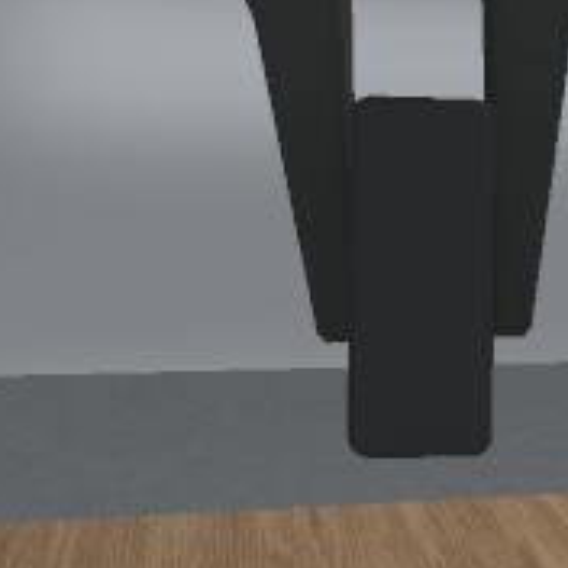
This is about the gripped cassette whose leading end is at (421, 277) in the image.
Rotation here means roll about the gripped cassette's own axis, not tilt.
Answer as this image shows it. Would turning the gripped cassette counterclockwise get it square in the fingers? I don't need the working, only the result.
yes
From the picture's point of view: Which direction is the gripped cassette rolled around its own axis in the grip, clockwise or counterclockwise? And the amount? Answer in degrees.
clockwise, 2 deg
